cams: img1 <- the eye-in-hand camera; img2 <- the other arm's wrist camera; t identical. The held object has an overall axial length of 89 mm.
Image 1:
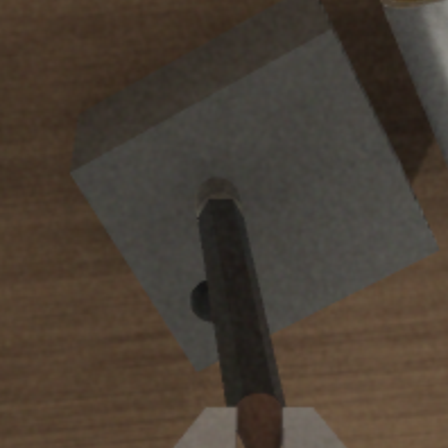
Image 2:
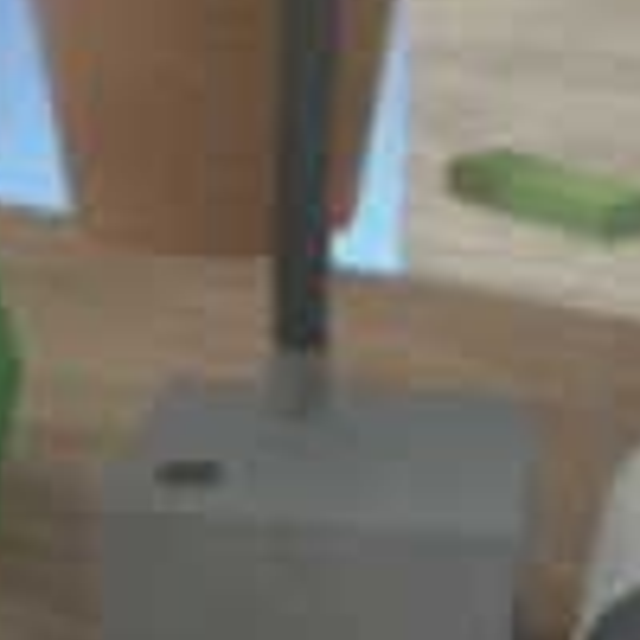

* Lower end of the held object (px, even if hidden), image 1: [216, 196]
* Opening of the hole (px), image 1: [213, 300]
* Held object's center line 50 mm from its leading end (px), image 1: [242, 335]
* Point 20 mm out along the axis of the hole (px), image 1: [217, 351]
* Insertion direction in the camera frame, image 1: [-0.06, -0.54, 0.84]
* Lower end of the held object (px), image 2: [299, 407]
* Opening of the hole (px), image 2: [190, 473]
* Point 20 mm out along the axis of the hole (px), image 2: [188, 313]
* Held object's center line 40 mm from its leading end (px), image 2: [307, 86]
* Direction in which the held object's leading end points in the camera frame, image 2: [0.02, 0.82, 0.57]
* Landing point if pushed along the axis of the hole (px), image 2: [298, 424]
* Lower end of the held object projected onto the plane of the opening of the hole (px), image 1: [216, 192]

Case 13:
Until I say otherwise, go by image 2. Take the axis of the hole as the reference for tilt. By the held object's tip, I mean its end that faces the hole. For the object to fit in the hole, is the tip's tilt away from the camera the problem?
Yes

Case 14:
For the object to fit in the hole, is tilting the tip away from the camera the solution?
No

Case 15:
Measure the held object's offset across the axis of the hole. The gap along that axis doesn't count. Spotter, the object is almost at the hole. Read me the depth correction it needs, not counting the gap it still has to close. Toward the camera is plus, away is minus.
+15.7 mm

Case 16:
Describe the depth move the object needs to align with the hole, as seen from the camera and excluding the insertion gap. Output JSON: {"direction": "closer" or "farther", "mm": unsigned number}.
{"direction": "closer", "mm": 15.7}

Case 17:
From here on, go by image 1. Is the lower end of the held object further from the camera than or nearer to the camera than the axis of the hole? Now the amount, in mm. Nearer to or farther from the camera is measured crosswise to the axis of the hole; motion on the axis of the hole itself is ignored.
Nearer, 20.6 mm

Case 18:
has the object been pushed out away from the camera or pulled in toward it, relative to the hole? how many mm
pulled in toward the camera, 20.6 mm
